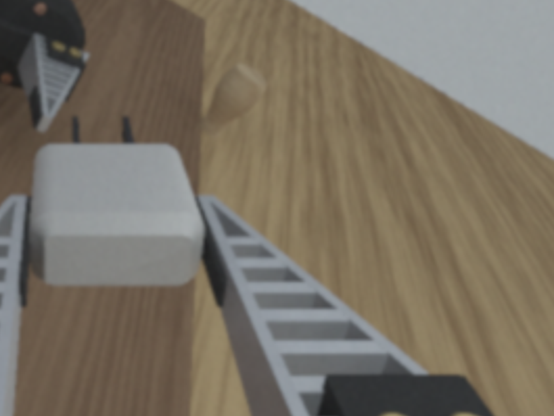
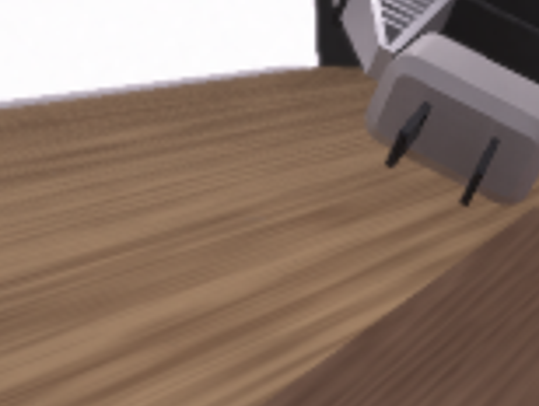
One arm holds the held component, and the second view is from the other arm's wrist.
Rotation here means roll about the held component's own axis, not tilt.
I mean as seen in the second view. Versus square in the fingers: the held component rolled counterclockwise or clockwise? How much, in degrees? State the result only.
0.0°
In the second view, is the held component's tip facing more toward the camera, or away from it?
Toward
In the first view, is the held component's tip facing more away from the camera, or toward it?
Away
